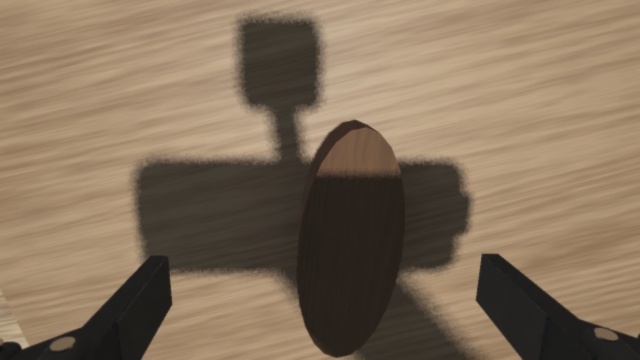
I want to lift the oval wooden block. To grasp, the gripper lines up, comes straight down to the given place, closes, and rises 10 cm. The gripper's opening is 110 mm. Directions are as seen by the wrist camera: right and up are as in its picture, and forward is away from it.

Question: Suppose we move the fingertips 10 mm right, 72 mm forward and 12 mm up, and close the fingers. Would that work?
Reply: Yes

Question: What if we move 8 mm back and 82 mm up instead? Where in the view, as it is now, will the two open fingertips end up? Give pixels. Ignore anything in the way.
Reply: [161, 35] and [487, 43]

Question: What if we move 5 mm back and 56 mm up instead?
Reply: [164, 117] and [484, 121]

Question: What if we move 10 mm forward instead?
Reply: [181, 273] and [467, 270]

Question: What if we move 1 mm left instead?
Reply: [169, 280] and [476, 277]

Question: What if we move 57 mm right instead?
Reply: [332, 280] and [634, 277]

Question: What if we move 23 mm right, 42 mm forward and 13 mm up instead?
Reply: [256, 229] and [492, 228]

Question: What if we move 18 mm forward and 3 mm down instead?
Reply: [188, 276] and [460, 274]
